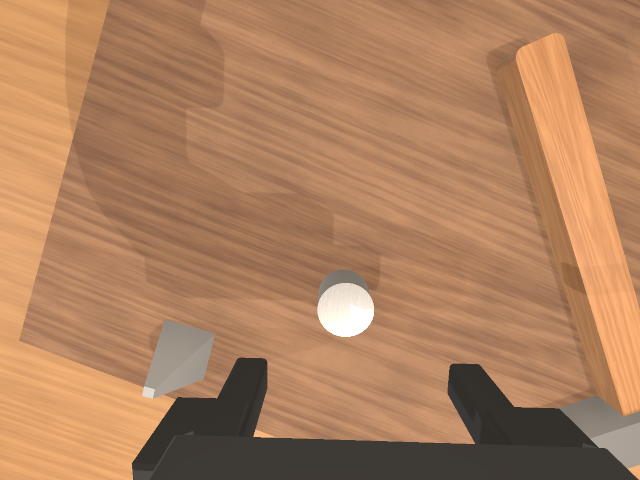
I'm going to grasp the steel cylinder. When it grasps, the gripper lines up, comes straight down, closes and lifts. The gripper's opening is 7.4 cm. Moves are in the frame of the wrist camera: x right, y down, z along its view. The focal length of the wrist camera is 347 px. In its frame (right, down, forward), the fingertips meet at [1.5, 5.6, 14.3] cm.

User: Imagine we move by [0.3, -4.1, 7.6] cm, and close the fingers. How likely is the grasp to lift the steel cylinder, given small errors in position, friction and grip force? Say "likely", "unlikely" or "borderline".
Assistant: unlikely

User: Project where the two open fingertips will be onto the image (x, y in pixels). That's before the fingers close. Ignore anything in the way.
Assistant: [291, 262] and [408, 265]

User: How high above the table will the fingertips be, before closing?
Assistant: 0.6 cm
